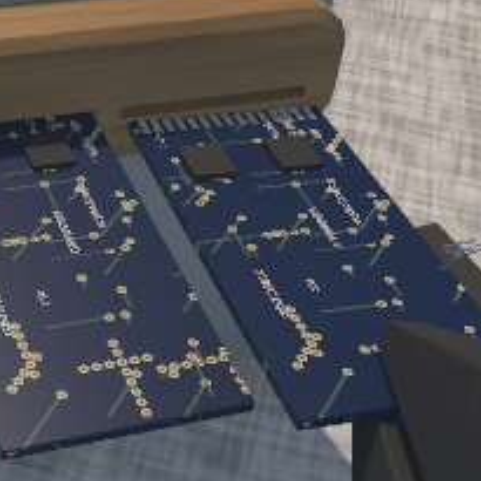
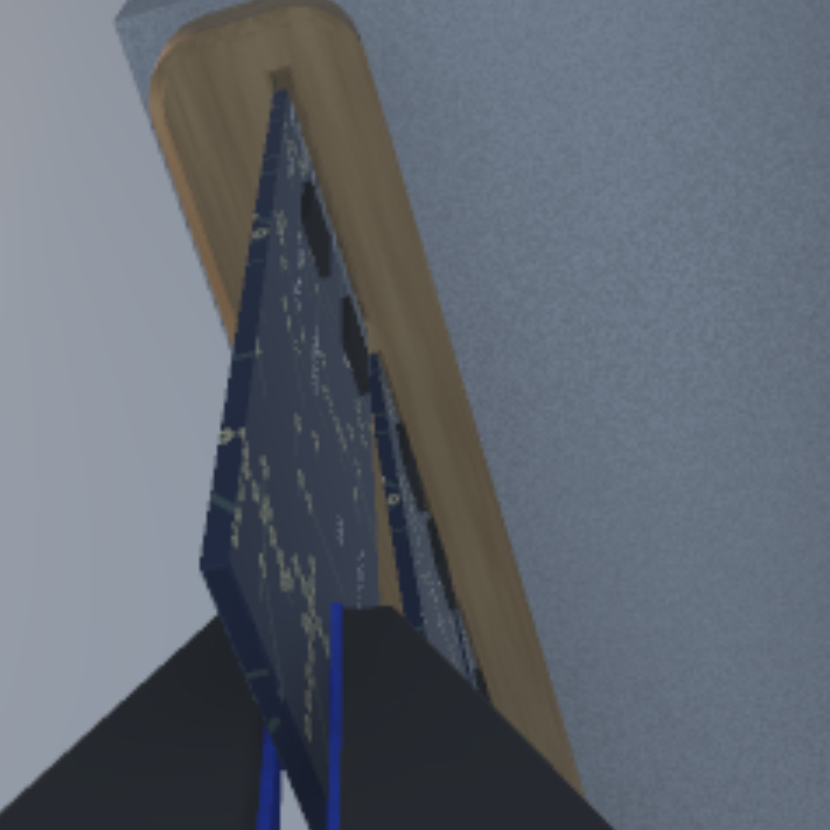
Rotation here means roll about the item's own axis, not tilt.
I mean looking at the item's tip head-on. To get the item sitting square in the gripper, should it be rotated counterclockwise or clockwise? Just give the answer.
Counterclockwise

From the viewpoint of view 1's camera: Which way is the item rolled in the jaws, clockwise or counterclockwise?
Counterclockwise

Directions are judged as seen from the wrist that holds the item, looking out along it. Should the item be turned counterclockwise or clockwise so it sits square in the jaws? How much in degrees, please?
15° clockwise
